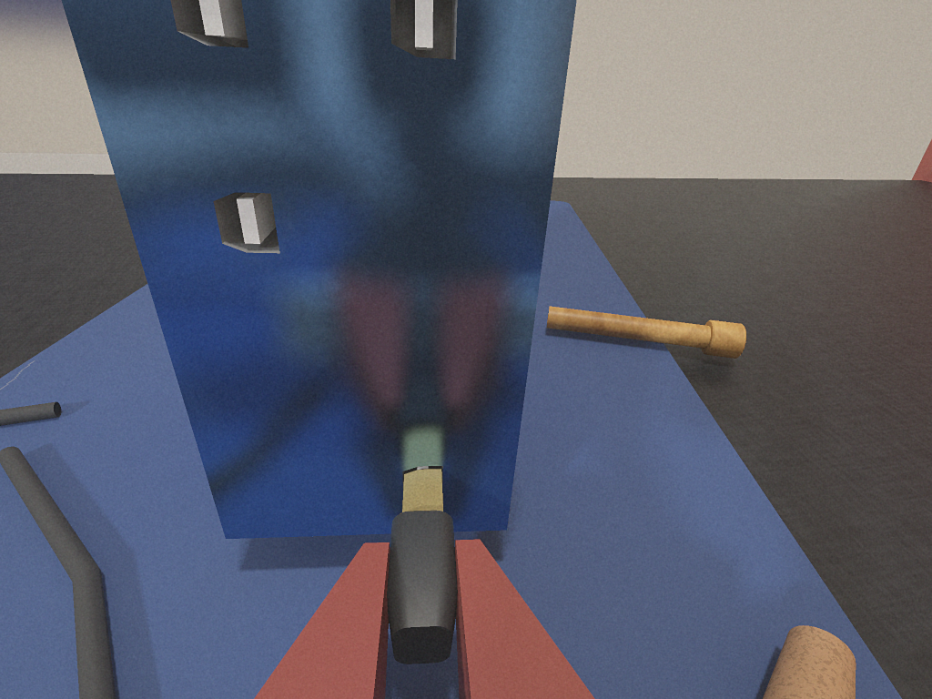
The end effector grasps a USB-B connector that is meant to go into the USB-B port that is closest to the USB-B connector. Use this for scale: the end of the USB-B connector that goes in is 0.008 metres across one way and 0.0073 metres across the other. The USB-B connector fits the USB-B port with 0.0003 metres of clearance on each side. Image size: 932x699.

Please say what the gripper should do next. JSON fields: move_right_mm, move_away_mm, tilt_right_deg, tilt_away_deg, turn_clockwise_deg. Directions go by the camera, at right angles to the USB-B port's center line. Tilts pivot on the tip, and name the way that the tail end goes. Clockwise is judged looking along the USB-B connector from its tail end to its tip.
{"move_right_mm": 0.0, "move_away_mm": -0.1, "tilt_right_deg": 0, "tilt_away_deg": 0, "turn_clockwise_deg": 0}

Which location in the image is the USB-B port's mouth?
(422, 482)

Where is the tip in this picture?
(422, 483)

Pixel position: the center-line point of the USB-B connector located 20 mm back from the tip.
(422, 573)

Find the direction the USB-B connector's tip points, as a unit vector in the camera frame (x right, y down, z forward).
[-0.07, -0.50, 0.86]

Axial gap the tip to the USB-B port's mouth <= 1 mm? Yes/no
yes

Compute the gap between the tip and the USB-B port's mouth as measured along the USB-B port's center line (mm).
0.2 mm

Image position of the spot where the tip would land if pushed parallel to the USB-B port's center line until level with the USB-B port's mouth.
(422, 482)
